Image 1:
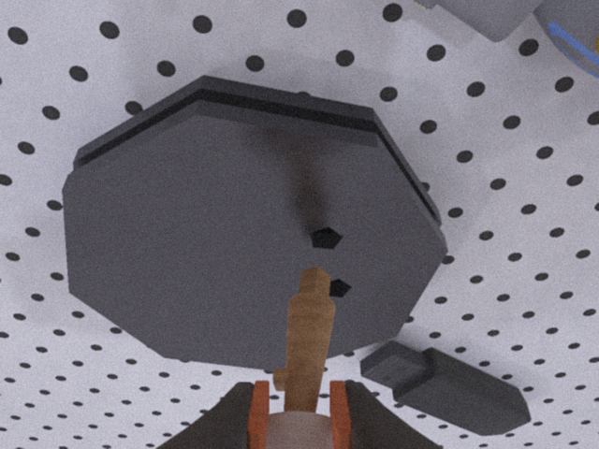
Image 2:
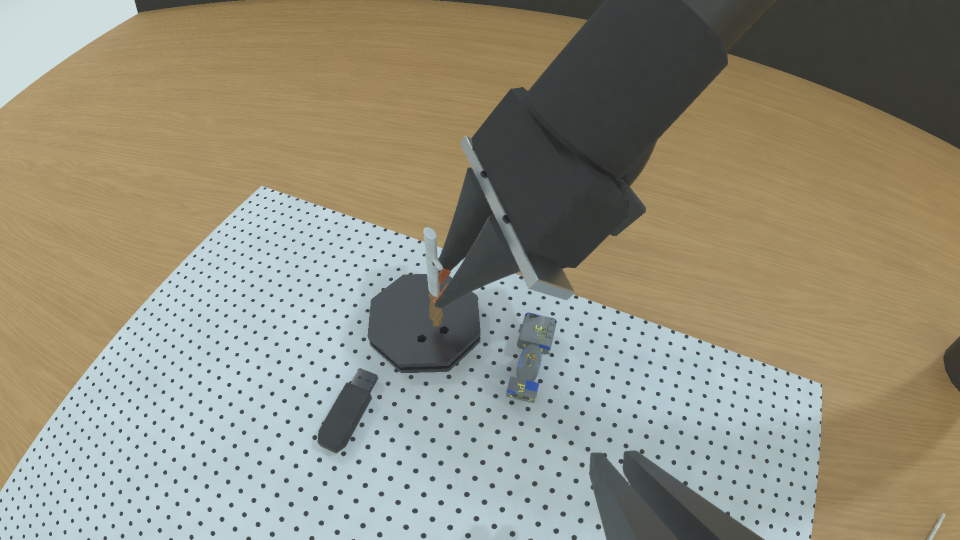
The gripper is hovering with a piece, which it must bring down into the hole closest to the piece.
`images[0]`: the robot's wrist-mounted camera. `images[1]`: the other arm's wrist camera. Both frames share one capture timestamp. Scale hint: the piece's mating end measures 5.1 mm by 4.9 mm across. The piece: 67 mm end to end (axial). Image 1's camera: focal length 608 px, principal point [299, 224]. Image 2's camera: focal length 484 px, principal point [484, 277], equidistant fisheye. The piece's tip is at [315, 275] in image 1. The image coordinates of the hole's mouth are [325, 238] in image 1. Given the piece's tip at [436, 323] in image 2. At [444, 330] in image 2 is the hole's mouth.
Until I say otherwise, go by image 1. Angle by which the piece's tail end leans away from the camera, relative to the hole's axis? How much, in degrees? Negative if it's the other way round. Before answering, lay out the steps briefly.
If it were straight, the piece would be seen about 51° from end-on
It's seen about 49° from end-on
Its tail end leans 51 - 49 = 2° towards the camera, so its tip points away from the camera
=> -2
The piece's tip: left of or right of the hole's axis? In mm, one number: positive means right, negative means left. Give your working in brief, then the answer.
Tip at [315, 275], hole at [325, 238]
Gap along the axis ≈ 5.3 mm
Pushed straight in, it lands at [314, 252]
Its miss has a component of 11.2 px left
Scale that way ≈ 5.62 px/mm
Offset = 11.2 / 5.62 = 2.0 mm
=> -2.0
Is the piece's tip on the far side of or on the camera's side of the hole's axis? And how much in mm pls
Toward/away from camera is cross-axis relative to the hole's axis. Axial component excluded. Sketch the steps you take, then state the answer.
Image 1: tip at [315, 275], hole at [325, 238]
Image 2: tip at [436, 323], hole at [444, 330]
Let g be the gap along the axis, d the offset away from image 1's camera, and s the offset to the right in image 1
s ≈ -2.0 mm
In image 1 it looks 6.3 mm out along the axis: 0.73 g + 0.68 d + 0.01 s = 6.3
In image 2 it looks -4.0 mm across the axis (right is positive): -0.97 d + 0.23 s = -4.0
Solving: g = 5.3 mm, d = 3.6 mm
=> 3.6 mm to the far side
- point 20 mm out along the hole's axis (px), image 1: [329, 334]
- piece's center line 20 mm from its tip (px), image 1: [303, 375]
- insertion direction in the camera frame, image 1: [0.00, -0.72, 0.70]
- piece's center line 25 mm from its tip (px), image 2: [434, 293]
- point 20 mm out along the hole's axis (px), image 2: [442, 309]
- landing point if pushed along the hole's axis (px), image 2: [437, 329]
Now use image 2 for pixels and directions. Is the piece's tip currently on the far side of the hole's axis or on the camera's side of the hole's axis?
far side
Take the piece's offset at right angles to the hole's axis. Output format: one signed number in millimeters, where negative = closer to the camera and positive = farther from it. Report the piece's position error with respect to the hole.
1.2
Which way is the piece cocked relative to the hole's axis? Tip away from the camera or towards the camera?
towards
